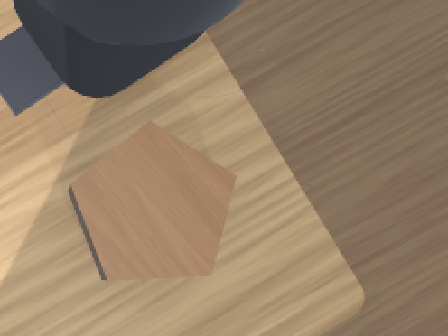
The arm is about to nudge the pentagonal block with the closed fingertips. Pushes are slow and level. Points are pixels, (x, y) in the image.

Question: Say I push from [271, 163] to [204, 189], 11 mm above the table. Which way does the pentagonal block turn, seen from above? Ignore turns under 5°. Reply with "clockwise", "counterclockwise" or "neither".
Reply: neither

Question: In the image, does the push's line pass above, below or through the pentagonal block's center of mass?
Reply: Through it

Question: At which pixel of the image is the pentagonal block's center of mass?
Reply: [150, 209]

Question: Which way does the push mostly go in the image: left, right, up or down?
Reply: left
